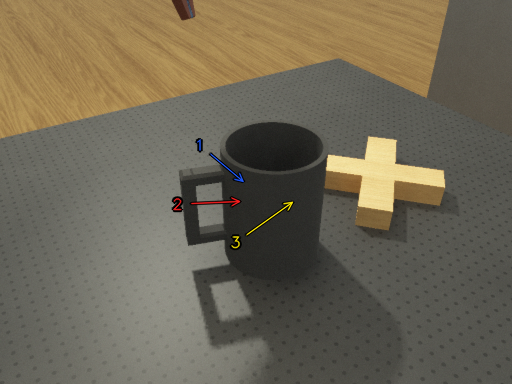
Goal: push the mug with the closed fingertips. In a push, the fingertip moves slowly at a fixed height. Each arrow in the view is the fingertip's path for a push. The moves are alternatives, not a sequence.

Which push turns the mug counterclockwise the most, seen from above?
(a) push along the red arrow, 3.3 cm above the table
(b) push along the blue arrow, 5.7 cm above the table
(b)
